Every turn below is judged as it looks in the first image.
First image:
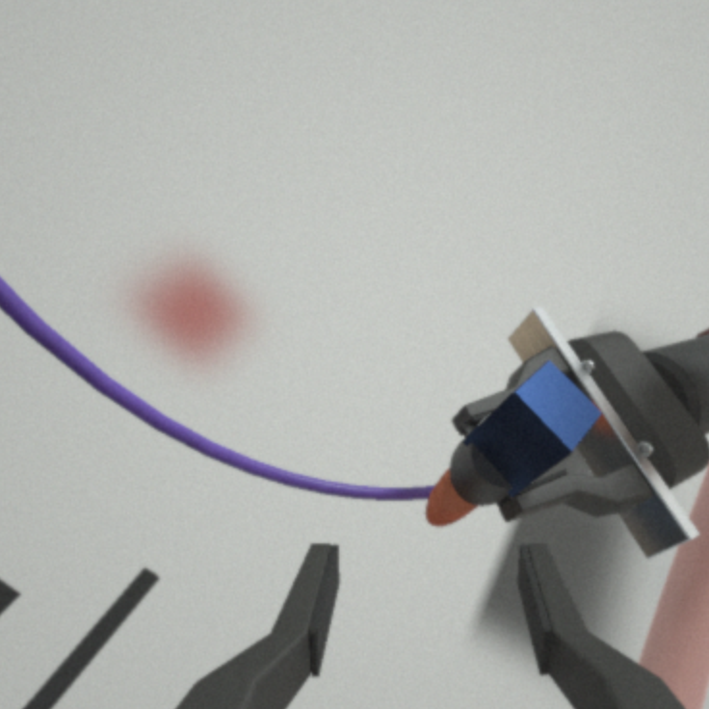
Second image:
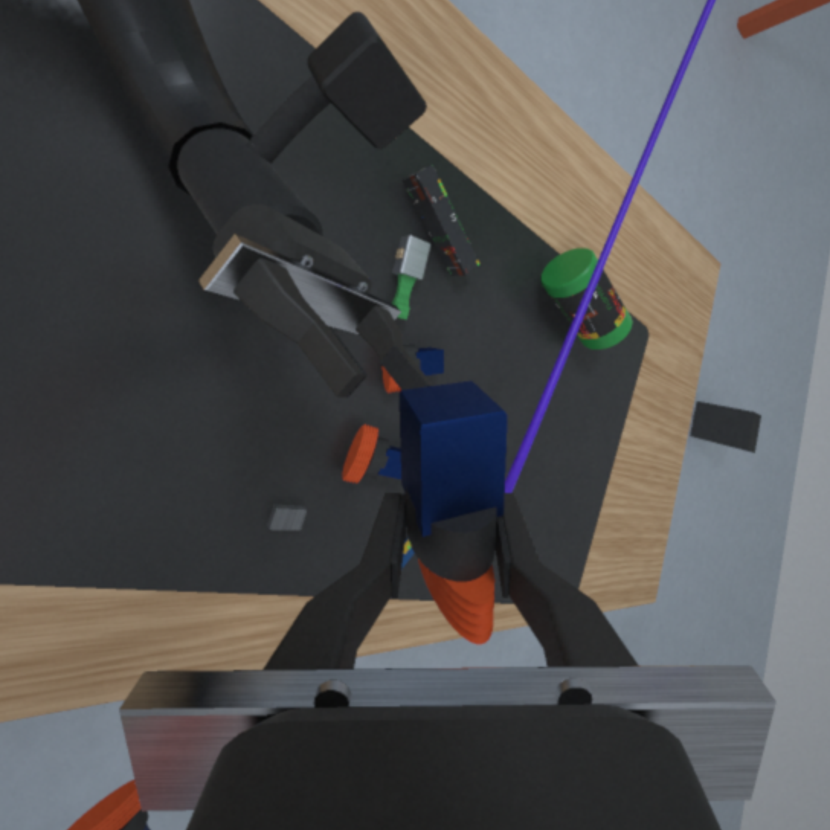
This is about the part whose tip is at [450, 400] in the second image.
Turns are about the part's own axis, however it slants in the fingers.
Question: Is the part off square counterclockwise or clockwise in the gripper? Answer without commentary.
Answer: counterclockwise

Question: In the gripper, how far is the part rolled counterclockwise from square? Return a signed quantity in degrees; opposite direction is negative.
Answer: +19
